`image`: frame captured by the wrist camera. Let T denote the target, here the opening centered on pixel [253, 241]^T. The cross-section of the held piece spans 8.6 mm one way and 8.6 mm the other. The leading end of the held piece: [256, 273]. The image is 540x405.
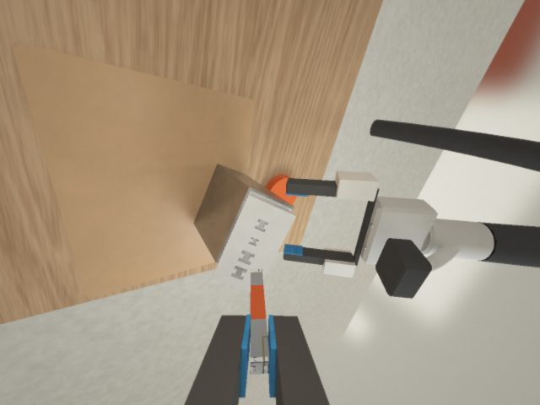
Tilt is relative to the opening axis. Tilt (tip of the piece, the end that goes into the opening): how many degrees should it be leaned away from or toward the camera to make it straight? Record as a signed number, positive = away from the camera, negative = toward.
6°
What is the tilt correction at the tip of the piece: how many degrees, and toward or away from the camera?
6° away from the camera
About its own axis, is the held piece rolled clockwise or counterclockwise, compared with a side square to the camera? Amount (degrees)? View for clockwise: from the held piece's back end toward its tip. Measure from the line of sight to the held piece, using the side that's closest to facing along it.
Can't tell exactly from this view: somewhere between 24° clockwise and 11° counterclockwise. A closer look or another angle would help.
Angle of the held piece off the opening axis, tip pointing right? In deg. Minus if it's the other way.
-3
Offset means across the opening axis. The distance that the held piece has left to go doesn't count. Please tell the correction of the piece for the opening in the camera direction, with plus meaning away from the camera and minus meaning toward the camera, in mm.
+9.5 mm
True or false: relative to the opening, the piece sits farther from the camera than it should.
False
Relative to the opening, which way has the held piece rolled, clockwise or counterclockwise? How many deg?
Unclear from this view: somewhere between 7° clockwise and 27° counterclockwise. A closer look or another angle would help.
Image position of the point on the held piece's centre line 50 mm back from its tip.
[258, 340]
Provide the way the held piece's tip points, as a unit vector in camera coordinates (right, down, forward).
[-0.09, -0.33, 0.94]
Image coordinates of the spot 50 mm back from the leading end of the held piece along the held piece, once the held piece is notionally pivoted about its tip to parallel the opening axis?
[254, 332]
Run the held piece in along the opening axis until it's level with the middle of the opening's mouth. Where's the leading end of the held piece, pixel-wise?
[257, 234]
